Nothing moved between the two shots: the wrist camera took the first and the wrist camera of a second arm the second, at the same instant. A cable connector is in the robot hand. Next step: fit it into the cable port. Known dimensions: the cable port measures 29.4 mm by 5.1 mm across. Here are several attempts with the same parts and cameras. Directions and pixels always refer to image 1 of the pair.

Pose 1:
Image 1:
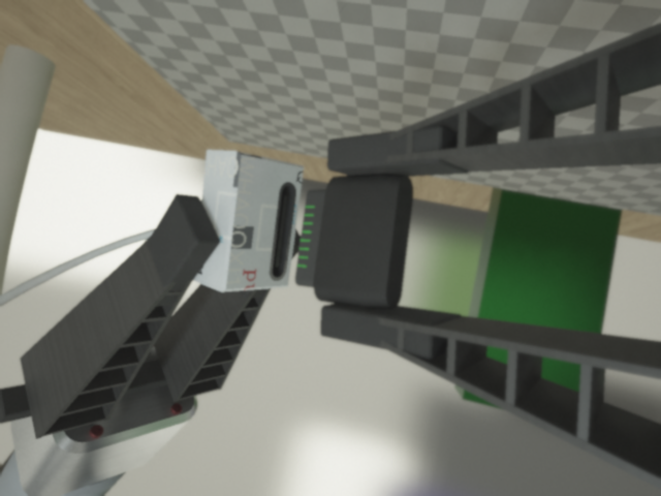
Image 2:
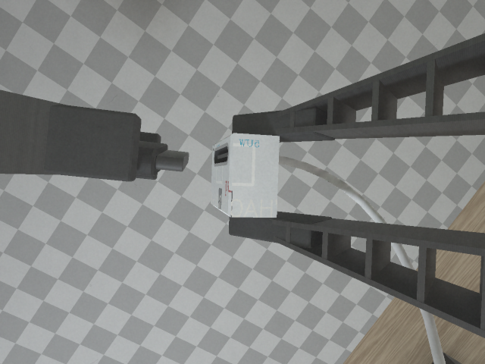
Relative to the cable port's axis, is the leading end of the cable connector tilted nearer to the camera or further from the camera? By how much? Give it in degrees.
nearer, 3°
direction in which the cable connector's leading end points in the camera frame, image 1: [-0.80, -0.05, 0.60]

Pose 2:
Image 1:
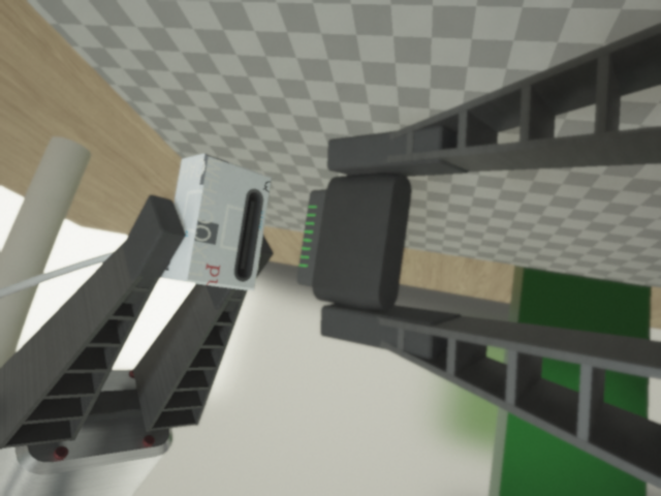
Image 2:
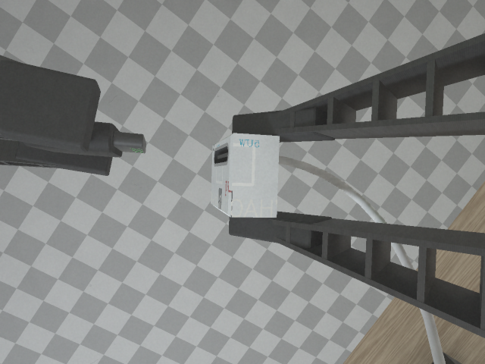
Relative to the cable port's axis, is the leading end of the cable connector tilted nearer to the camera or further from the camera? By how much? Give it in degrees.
nearer, 2°
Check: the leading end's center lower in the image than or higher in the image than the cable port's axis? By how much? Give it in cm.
lower, 0.06 cm
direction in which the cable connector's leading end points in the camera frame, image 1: [-0.73, -0.05, 0.68]

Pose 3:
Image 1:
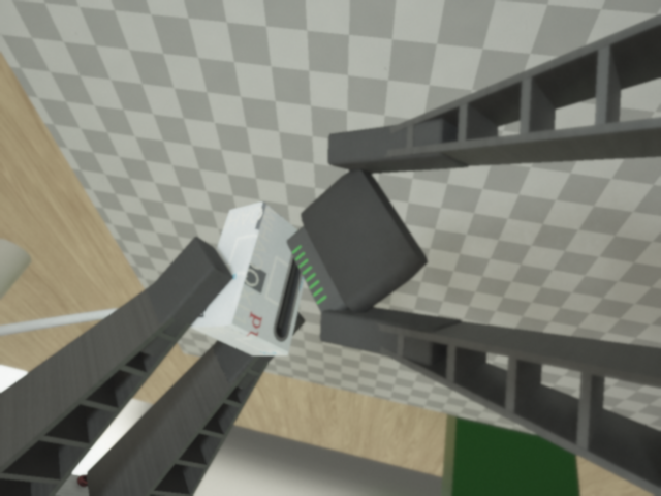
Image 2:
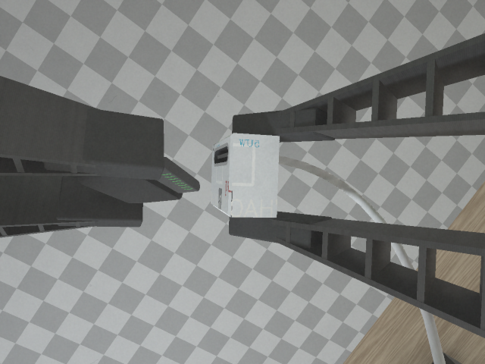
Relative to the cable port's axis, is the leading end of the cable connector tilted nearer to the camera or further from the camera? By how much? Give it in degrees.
nearer, 7°
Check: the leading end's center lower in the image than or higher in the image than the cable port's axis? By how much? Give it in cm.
higher, 0.35 cm
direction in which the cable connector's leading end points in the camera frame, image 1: [-0.72, 0.59, 0.37]

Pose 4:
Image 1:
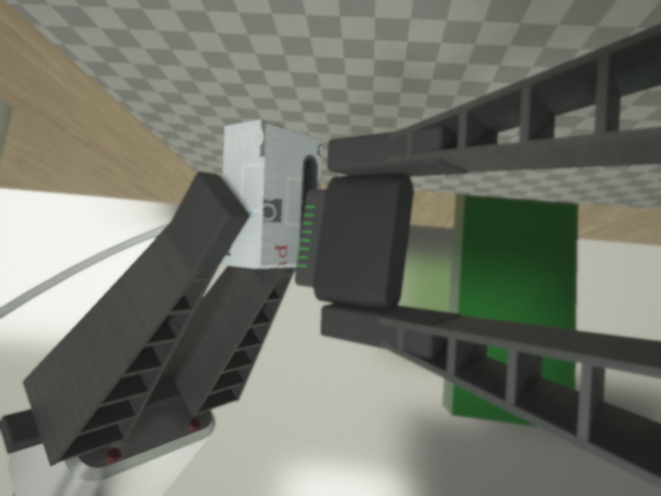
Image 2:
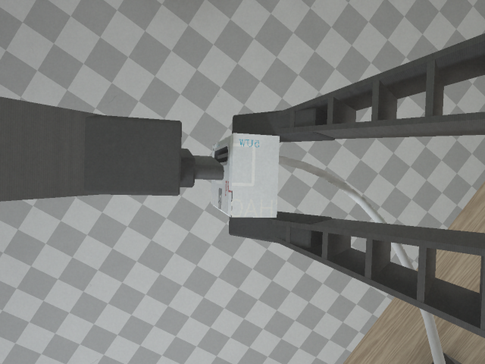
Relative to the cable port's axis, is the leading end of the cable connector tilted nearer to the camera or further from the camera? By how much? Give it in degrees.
0°
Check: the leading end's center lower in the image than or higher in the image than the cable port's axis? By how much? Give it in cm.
lower, 0.91 cm
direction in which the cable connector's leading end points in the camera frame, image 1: [-0.80, -0.05, 0.60]

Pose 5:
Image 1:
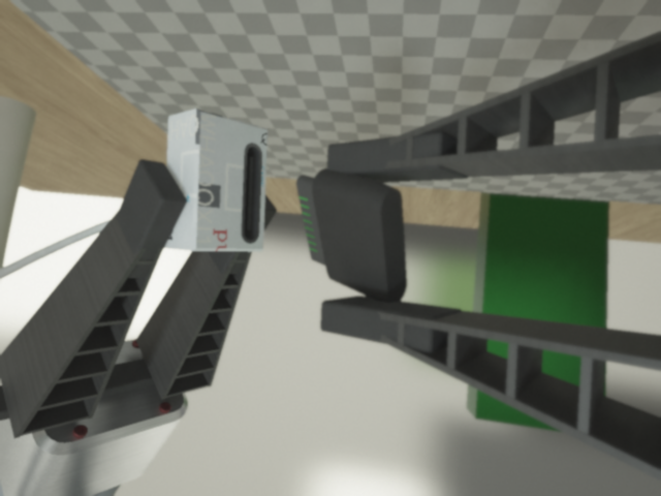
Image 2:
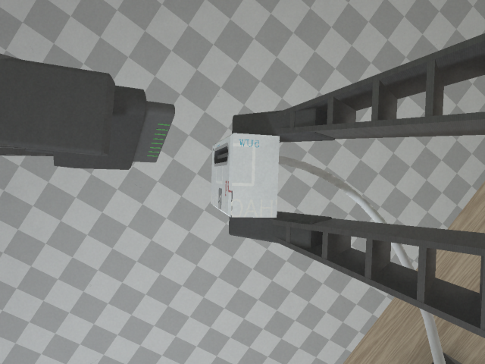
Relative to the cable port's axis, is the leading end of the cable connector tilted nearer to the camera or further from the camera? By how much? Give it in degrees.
further, 2°
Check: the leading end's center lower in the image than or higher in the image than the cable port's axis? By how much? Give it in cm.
lower, 0.83 cm
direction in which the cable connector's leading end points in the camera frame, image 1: [-0.72, -0.29, 0.63]

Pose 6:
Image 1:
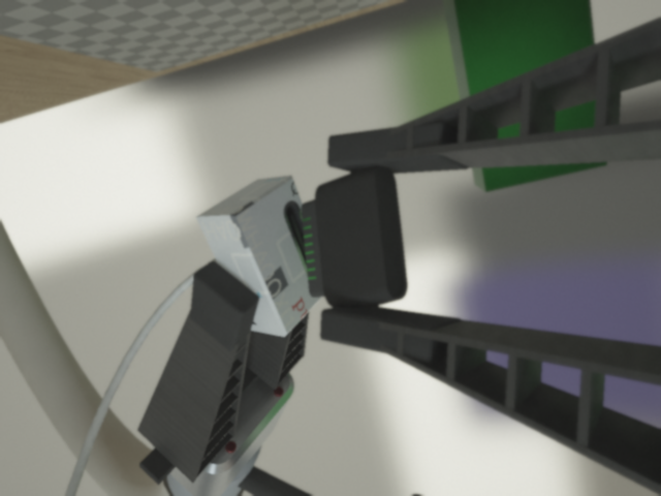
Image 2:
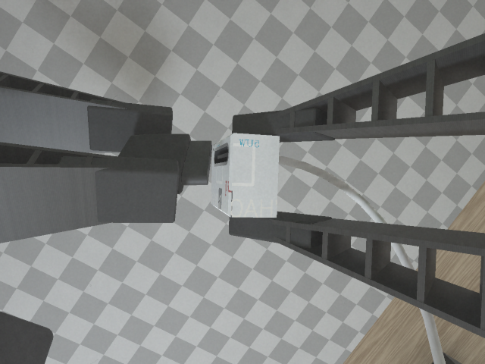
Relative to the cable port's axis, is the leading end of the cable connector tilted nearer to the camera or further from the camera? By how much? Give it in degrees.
further, 9°
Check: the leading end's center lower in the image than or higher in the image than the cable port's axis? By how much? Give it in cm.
lower, 0.03 cm
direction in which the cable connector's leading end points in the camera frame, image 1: [-0.67, 0.14, 0.73]
